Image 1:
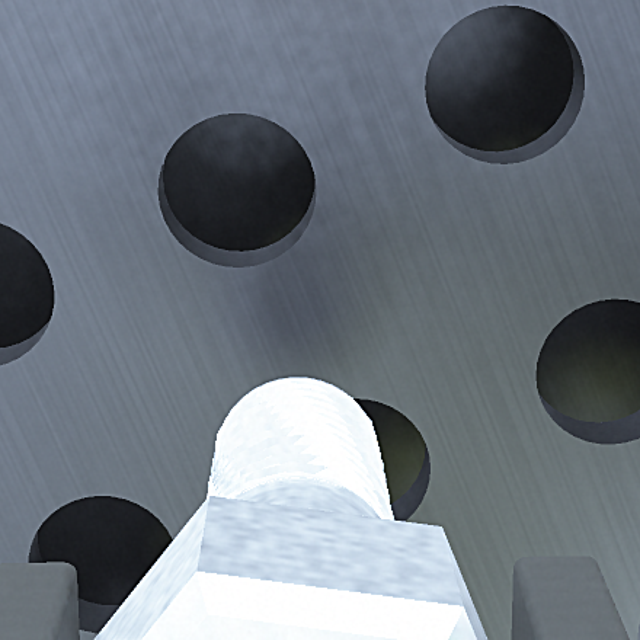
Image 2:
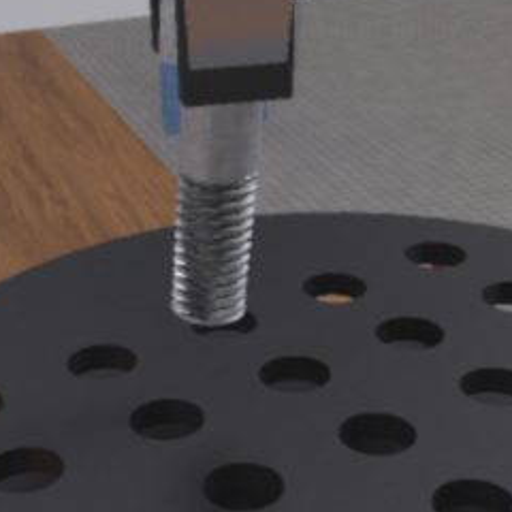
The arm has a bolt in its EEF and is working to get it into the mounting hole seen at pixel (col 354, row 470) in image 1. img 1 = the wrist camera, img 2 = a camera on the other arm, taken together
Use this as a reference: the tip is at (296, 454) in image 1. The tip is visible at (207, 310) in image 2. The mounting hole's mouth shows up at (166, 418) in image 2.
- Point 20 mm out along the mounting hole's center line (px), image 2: (162, 337)
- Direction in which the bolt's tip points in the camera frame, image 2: [-0.07, 0.81, 0.58]
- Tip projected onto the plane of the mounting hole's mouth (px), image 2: (210, 398)
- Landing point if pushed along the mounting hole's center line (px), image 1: (296, 377)
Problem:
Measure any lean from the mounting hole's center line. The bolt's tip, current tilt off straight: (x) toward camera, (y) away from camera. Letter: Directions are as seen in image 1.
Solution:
y
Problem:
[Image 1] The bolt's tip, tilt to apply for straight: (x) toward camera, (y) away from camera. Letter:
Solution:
x
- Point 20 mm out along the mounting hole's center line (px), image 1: (363, 550)
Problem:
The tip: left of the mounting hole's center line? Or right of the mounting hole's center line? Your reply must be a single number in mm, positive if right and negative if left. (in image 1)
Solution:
-5.8
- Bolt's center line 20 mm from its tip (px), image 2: (214, 220)
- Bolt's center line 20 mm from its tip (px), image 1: (297, 525)
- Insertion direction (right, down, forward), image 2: [0.02, 0.80, 0.60]
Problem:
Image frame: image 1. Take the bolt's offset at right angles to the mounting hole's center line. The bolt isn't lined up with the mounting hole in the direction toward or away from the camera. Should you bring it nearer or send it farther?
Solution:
Farther
